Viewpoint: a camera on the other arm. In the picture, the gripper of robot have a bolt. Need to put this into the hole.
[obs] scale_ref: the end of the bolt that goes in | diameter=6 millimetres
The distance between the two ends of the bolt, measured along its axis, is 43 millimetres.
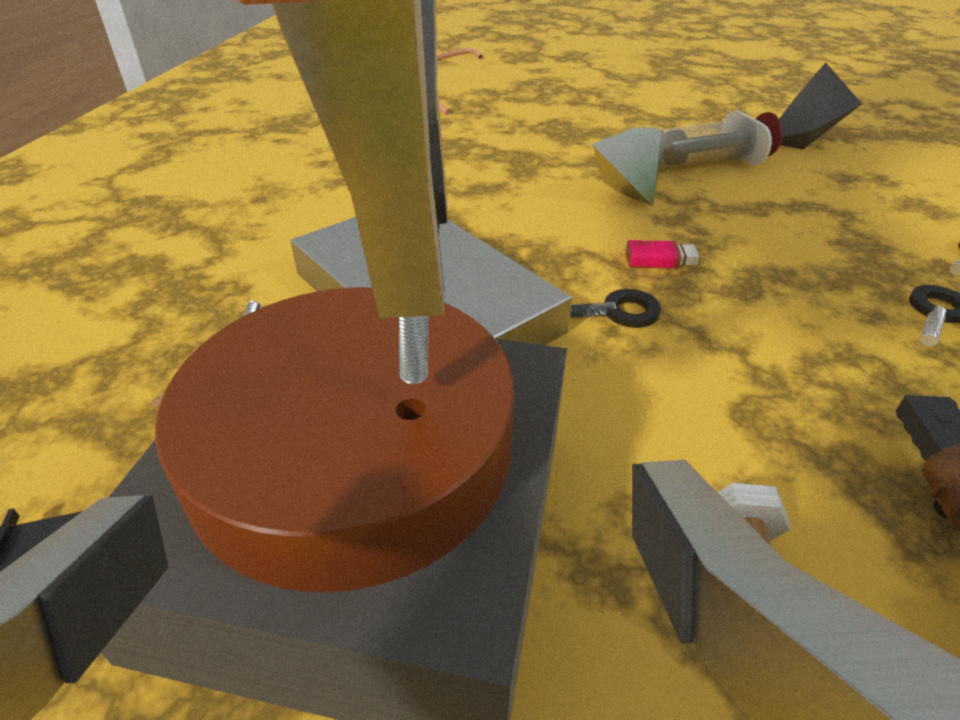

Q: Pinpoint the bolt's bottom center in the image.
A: (413, 375)
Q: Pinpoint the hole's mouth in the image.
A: (410, 409)
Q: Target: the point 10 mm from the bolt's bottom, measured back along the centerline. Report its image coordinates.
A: (413, 338)
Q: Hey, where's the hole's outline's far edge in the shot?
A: (409, 398)
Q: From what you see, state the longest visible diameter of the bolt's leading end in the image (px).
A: 27 px
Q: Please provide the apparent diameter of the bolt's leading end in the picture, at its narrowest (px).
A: 17 px
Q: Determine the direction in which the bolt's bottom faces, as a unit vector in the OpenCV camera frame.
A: [-0.07, 0.78, 0.62]
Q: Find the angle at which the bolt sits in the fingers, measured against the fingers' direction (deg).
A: 8°
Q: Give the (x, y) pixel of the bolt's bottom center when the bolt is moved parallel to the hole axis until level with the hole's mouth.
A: (415, 398)
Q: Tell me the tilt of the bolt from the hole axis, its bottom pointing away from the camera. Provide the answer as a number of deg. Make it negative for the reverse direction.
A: -1
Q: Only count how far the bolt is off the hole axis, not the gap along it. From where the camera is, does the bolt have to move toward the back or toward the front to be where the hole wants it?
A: front
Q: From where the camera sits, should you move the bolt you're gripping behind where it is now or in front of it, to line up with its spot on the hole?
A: In front
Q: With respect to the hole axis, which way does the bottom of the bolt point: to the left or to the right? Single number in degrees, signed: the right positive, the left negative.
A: -4
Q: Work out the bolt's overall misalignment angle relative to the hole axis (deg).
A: 4°
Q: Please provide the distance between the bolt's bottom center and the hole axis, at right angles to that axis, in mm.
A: 3 mm
